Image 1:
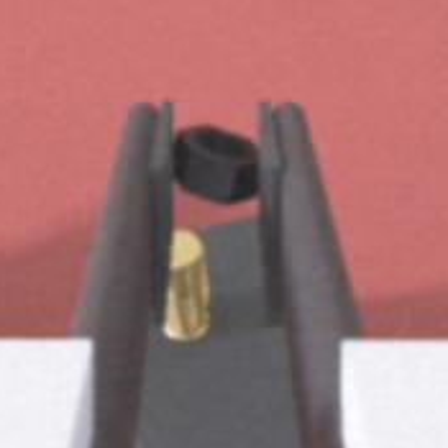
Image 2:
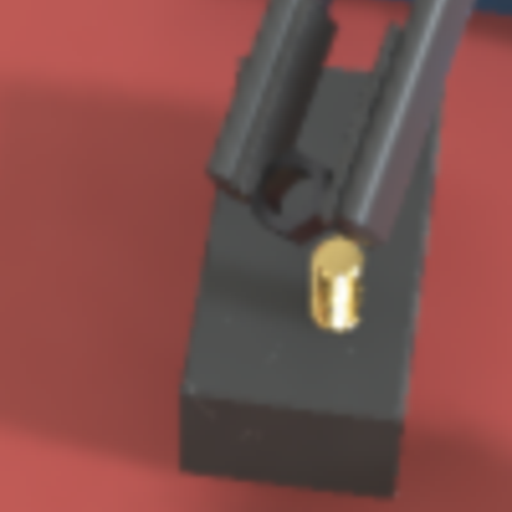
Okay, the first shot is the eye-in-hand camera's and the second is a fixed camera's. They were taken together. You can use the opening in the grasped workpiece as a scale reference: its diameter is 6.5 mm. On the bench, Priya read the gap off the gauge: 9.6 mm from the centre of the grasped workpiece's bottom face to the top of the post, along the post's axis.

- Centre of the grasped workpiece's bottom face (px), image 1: x=210, y=184
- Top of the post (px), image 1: x=178, y=248
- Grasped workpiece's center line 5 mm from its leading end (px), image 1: x=221, y=145
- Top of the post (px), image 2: x=338, y=257
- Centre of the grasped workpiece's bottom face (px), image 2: x=305, y=205
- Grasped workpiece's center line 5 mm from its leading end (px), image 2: x=288, y=190
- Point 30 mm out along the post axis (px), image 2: x=346, y=116
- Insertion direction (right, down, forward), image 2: [-0.03, 0.64, 0.77]
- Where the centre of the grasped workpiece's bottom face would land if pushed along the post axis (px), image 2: x=303, y=248
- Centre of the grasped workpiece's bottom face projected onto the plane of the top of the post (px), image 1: x=215, y=243
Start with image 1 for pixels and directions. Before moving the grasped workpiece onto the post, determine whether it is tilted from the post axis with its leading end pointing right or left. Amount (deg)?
Left, 20 deg
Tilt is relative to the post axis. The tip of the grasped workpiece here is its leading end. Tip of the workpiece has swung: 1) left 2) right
1
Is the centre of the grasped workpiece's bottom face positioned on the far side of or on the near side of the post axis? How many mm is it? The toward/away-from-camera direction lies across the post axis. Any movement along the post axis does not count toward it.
Far side, 0.2 mm
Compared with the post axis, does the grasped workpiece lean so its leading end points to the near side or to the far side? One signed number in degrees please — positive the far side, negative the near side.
-20
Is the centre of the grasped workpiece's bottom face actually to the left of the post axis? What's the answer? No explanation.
No
